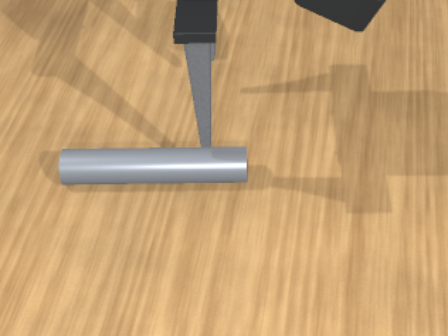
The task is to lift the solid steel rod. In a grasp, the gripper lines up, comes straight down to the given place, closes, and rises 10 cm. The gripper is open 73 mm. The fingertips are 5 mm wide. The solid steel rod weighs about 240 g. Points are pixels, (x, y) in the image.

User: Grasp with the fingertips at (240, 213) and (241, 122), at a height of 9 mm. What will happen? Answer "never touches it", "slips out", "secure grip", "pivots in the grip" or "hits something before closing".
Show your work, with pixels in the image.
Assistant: Way in: clear.
The fingers overlap it by 11 mm from their tips.
Width at the pads: 19 mm
Once gripped, the pads press on it head-on.
Weight: about 240 g
Center of mass: (154, 165), 48 mm horizontally from the middle of where it's gripped
The pads can hold that.
Answer: secure grip
